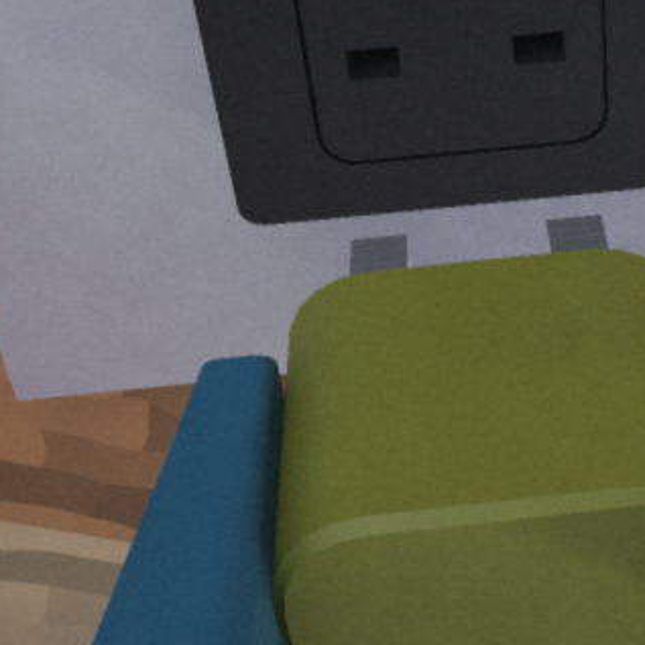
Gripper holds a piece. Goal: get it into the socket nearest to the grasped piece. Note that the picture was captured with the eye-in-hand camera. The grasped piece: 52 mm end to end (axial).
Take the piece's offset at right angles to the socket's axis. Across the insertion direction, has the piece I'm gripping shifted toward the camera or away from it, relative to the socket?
It has shifted away from the camera.
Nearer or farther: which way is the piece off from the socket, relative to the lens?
Farther
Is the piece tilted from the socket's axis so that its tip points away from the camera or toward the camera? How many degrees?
2° away
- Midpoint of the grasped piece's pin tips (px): [477, 238]
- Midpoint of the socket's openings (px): [456, 56]
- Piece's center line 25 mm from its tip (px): [492, 386]
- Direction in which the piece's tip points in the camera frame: [-0.09, -0.54, 0.83]
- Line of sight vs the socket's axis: 32°
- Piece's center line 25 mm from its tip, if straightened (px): [491, 394]
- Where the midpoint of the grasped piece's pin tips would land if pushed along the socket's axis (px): [462, 67]
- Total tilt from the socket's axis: 2°
